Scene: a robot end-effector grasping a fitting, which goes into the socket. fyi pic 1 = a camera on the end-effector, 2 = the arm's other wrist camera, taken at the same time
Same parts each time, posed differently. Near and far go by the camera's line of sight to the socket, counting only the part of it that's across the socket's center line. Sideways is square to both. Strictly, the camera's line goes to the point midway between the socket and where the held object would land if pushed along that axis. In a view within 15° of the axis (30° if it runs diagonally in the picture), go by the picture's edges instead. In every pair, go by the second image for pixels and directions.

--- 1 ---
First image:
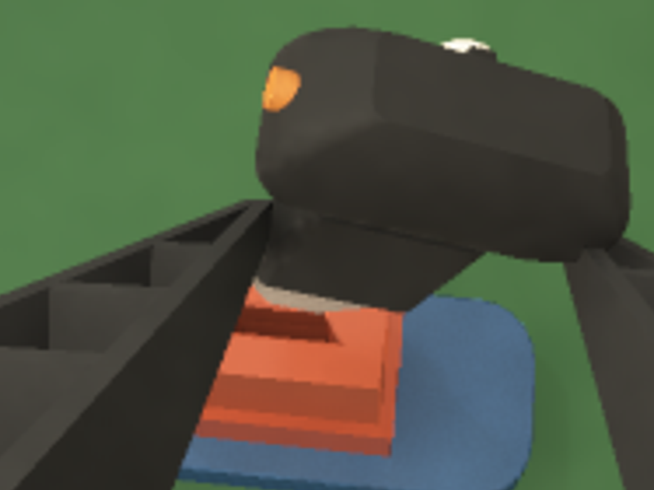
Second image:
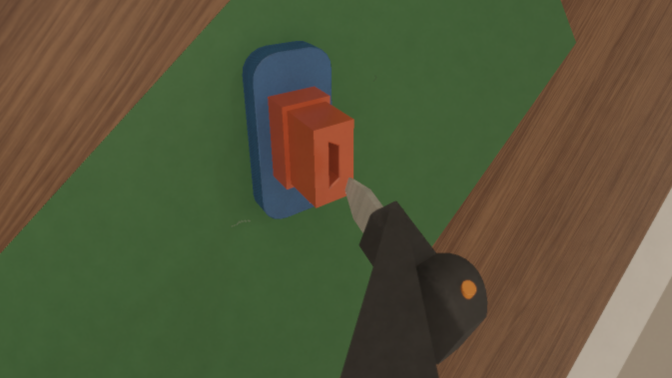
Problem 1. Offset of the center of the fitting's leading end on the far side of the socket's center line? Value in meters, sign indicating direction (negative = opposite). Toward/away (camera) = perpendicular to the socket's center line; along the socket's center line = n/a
+0.0024

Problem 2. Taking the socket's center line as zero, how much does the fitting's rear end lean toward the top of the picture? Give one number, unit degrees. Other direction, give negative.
-13

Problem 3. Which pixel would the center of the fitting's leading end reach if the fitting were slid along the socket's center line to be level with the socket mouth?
(334, 171)

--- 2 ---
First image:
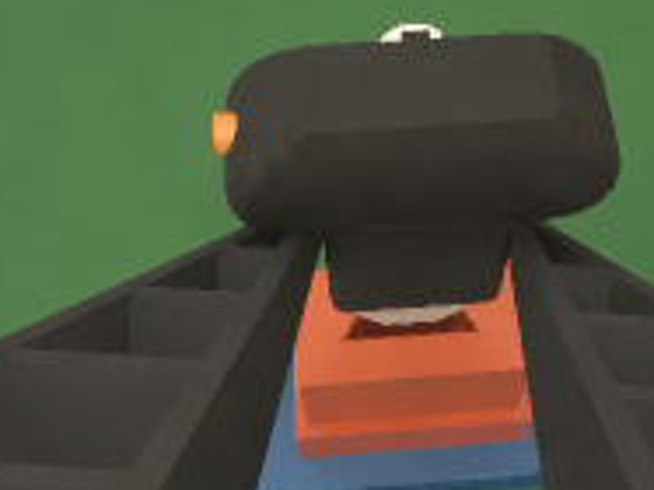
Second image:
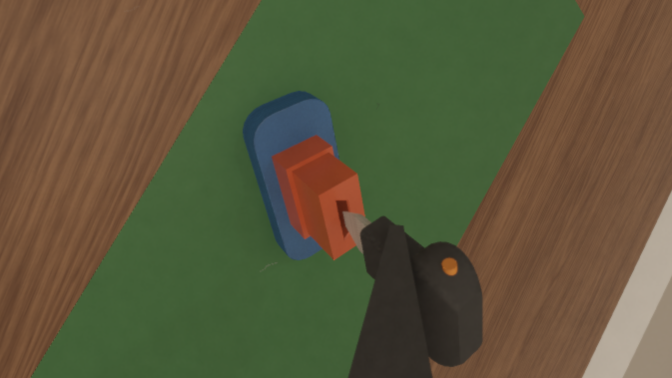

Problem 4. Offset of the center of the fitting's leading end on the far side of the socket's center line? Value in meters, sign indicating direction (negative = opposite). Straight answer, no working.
0.0000

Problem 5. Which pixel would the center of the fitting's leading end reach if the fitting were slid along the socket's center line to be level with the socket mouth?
(345, 217)

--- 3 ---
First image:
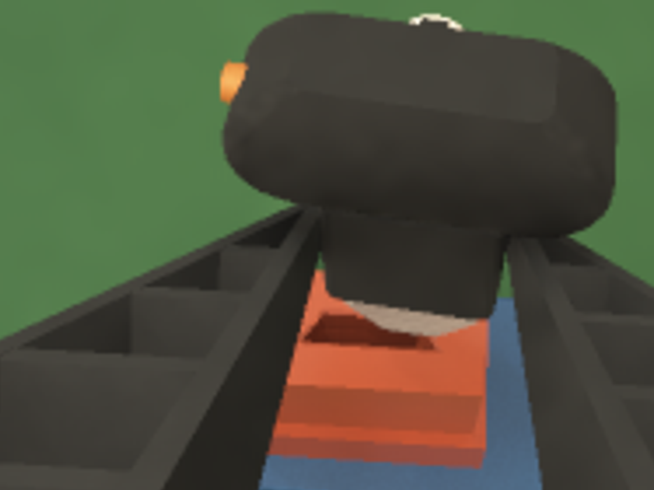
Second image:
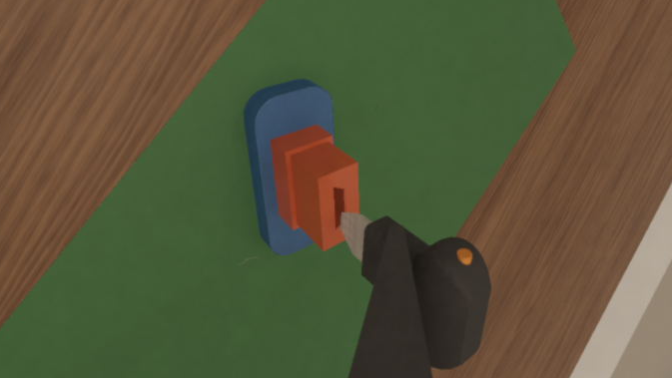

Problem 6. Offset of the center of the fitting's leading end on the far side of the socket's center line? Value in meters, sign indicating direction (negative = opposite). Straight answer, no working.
+0.0052

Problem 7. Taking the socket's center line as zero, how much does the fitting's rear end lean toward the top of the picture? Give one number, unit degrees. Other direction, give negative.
+2

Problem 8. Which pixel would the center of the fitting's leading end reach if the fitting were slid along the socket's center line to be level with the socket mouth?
(341, 219)

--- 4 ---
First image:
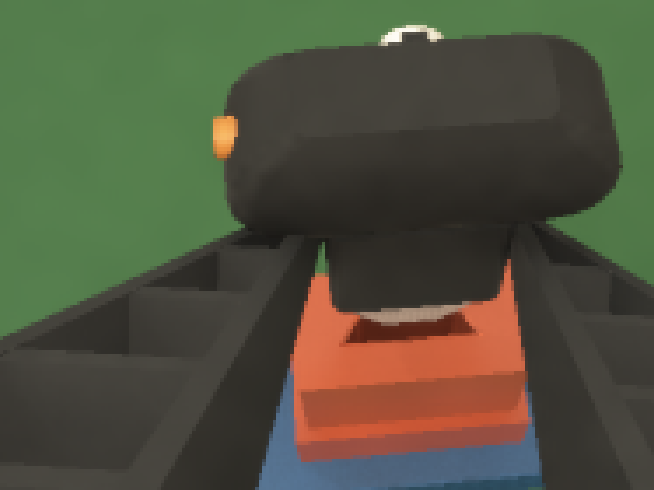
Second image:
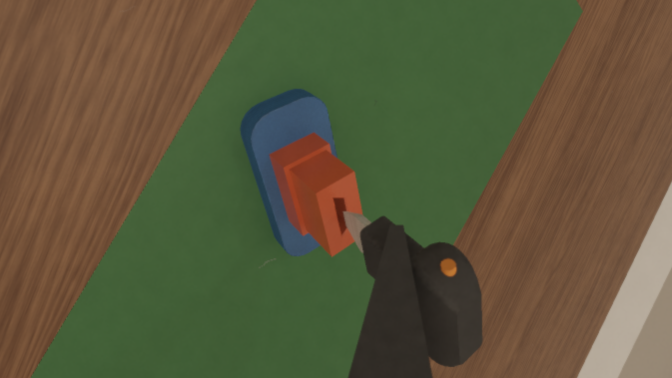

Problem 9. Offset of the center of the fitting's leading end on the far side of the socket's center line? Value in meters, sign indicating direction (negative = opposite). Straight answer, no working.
+0.0002

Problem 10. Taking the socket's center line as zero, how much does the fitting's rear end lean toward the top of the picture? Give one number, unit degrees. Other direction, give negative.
0

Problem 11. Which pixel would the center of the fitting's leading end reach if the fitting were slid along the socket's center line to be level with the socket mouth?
(343, 215)

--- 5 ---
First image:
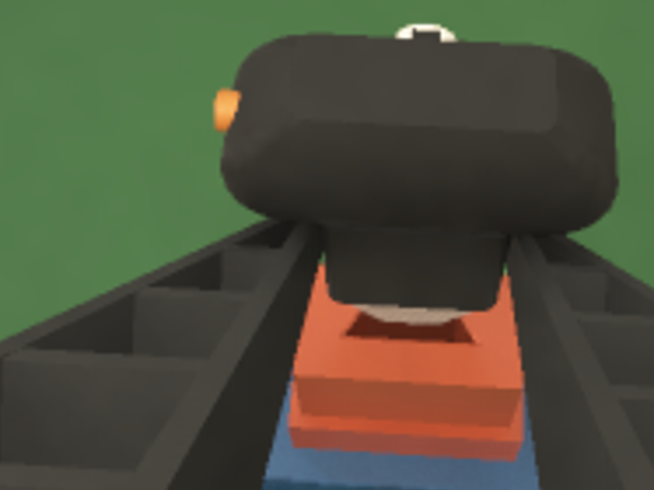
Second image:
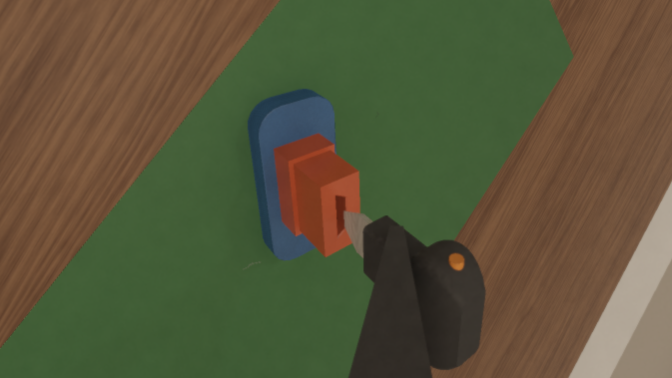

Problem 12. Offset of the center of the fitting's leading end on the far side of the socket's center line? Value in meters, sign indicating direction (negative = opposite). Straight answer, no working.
0.0000

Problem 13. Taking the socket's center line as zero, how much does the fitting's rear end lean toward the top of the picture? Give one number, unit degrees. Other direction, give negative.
0

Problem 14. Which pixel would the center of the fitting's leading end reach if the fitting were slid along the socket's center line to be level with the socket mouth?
(342, 214)
